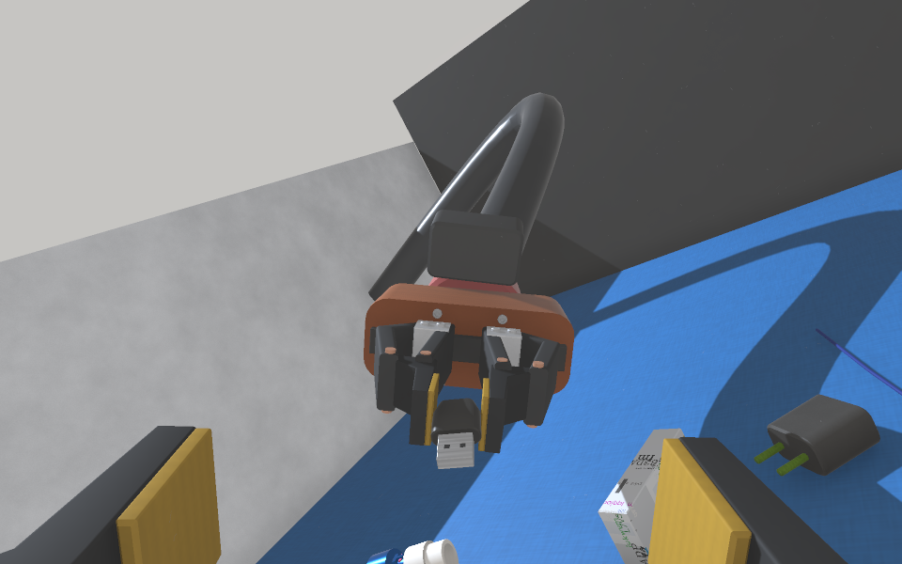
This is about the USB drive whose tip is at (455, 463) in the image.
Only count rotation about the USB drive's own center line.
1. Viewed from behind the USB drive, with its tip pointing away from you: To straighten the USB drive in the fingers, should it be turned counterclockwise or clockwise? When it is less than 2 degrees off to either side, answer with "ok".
counterclockwise

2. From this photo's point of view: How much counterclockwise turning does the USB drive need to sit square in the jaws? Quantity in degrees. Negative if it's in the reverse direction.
-10

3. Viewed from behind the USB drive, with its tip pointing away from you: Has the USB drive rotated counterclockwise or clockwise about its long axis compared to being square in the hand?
clockwise

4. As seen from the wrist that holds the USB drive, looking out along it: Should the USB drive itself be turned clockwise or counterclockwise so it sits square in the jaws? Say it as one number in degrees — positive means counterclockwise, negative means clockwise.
+10
